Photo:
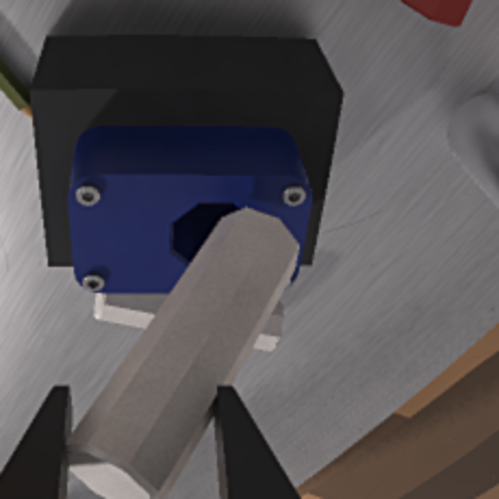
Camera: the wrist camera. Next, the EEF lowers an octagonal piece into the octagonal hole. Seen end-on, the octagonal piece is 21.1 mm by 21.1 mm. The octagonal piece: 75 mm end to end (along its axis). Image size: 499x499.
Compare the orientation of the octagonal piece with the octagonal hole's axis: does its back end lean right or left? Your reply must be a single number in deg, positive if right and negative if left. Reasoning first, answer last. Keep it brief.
Leading end at (260, 240)
50 mm back along its center line: (169, 388)
If it were straight, that would be at (290, 397)
The difference has a component of 119.7 px left
At about 4.82 px/mm, that's 119.7 / 4.82 = 24.8 mm
Its back end leans asin(24.8 / 50) = 30° that way, so its leading end points right
=> -30

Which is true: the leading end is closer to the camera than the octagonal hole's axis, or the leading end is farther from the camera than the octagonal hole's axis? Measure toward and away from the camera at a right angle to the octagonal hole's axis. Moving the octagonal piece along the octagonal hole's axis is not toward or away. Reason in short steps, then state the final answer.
Leading end at (260, 240), octagonal hole at (214, 238)
Gap along the axis ≈ 10.8 mm
Pushed straight in, it lands at (255, 214)
Its miss has a component of 16.8 px closer to the camera
Scale that way ≈ 2.87 px/mm
Offset = 16.8 / 2.87 = 5.9 mm
=> closer

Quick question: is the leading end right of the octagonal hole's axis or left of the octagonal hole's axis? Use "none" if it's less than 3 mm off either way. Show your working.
Leading end at (260, 240), octagonal hole at (214, 238)
Gap along the axis ≈ 10.8 mm
Pushed straight in, it lands at (255, 214)
Its miss has a component of 44.2 px right
Scale that way ≈ 3.7 px/mm
Offset = 44.2 / 3.7 = 11.9 mm
=> right
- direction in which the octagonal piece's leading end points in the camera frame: [0.49, -0.61, 0.62]
